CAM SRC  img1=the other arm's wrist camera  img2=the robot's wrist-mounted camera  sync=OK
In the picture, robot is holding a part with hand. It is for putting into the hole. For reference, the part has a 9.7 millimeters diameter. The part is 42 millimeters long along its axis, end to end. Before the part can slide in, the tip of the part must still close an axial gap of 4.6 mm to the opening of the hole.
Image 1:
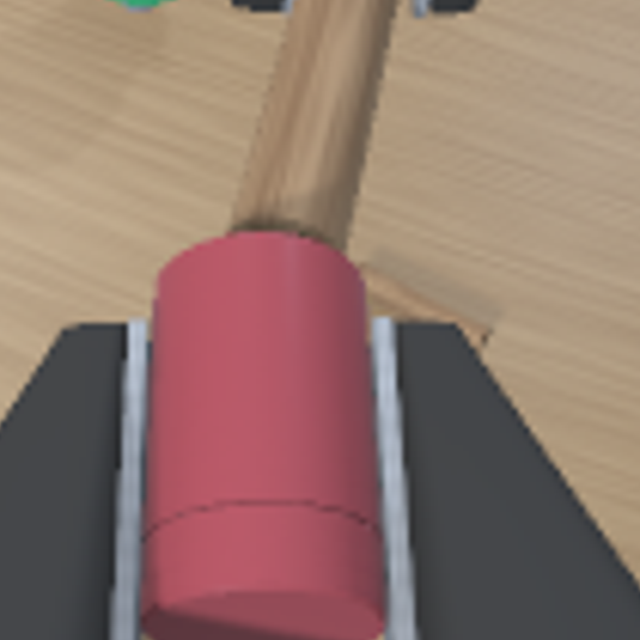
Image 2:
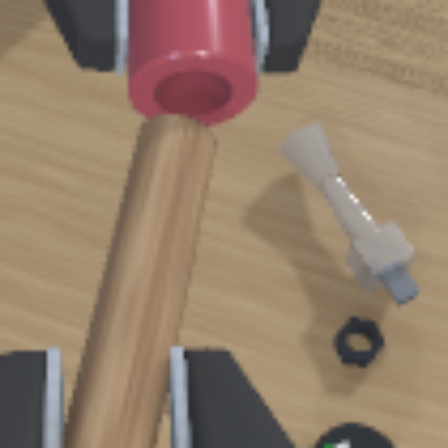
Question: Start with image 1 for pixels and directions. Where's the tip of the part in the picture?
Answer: (282, 258)

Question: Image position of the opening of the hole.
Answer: (260, 290)

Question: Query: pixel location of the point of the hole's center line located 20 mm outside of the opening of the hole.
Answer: (258, 98)

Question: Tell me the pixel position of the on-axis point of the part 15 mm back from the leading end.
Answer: (317, 120)

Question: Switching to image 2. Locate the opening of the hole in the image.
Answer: (193, 93)

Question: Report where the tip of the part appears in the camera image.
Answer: (178, 134)

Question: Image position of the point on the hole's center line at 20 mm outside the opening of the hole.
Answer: (201, 237)

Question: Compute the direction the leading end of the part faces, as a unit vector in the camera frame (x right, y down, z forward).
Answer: [0.19, -0.75, 0.63]

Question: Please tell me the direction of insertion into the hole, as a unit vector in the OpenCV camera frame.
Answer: [-0.02, -0.78, 0.63]

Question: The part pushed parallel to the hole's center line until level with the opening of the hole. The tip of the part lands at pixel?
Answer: (176, 103)

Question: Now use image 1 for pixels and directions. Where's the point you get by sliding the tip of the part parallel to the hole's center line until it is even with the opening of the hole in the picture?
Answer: (283, 306)

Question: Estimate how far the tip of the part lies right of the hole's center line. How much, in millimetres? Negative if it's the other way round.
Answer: 1.8

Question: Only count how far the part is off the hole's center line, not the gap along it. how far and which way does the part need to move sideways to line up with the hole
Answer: 1.8 mm left

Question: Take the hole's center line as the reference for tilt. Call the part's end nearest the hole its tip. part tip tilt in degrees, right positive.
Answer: -13

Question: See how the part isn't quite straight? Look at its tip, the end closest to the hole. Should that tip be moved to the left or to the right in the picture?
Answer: Right

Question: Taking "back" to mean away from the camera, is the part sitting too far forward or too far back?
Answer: too far back

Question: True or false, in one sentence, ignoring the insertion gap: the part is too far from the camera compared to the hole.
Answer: True, it is too far from the camera.
